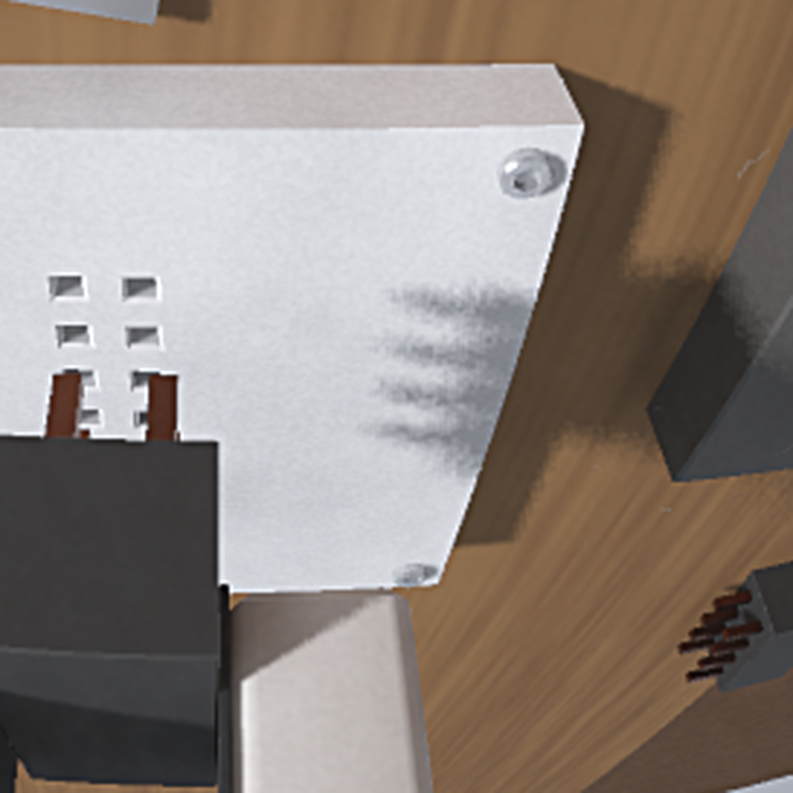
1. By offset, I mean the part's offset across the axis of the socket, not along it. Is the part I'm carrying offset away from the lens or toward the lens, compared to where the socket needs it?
It's offset toward the lens.
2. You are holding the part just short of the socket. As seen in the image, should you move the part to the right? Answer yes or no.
No
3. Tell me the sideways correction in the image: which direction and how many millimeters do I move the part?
Left, 2.2 mm
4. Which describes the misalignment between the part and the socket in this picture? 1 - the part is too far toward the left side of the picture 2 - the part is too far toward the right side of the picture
2
